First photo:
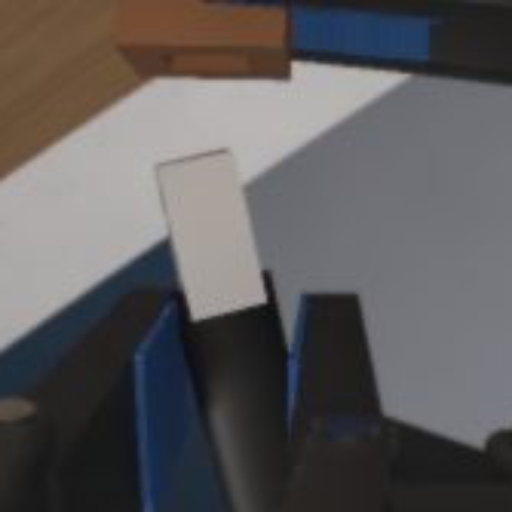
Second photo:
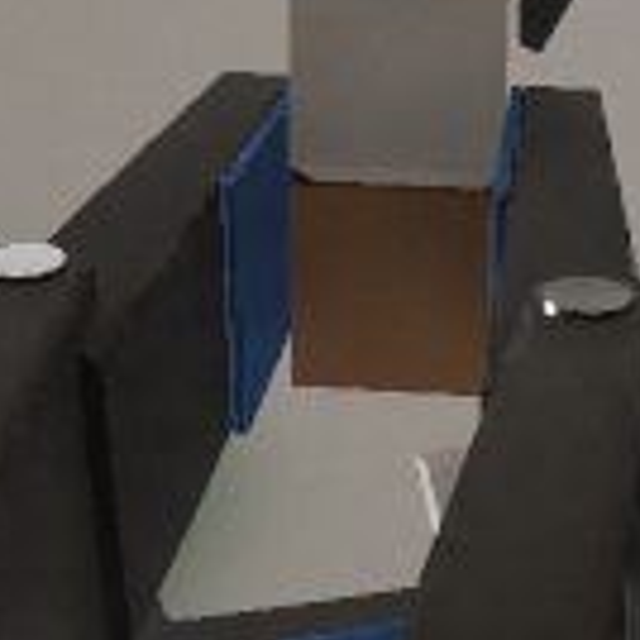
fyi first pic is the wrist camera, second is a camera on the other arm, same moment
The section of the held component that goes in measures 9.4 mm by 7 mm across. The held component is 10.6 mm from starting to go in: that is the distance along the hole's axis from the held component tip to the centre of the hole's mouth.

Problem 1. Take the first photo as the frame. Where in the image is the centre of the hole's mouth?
[206, 63]
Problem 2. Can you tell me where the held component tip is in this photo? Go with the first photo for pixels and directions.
[192, 157]
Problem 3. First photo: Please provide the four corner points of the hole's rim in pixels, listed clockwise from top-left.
[161, 55], [244, 56], [250, 71], [171, 70]
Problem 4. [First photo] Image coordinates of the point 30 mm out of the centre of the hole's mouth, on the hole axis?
[195, 319]
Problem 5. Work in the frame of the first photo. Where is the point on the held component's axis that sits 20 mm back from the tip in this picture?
[227, 315]
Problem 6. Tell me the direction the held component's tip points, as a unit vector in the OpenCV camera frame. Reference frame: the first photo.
[-0.18, -0.97, -0.18]
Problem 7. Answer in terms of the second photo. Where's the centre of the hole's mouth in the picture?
[407, 349]
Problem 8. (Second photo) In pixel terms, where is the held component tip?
[459, 454]
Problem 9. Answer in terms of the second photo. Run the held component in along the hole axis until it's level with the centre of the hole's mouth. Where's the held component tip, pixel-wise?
[460, 344]
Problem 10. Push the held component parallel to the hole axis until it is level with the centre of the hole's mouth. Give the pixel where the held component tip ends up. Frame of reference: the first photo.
[197, 72]
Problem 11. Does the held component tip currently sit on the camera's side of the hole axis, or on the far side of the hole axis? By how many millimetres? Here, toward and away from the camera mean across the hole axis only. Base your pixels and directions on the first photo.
5 mm to the far side
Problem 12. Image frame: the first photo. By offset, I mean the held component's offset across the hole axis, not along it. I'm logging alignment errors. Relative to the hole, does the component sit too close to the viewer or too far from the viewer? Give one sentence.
It sits too far from the viewer.
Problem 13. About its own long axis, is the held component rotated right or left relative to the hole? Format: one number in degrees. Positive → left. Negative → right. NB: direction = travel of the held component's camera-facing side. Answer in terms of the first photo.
-14
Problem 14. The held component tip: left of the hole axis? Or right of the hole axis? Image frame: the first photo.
Left
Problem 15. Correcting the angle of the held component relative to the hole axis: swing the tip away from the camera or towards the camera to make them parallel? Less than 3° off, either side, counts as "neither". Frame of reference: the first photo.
Away
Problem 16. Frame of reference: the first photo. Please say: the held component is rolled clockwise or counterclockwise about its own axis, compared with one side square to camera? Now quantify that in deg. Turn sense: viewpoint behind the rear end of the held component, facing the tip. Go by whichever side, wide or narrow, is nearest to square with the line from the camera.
6° clockwise
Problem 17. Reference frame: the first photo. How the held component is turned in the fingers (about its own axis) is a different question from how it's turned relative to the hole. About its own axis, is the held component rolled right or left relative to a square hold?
Right
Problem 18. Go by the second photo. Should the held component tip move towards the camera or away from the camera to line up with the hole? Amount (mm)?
1 mm towards
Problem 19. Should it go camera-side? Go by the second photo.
Yes.
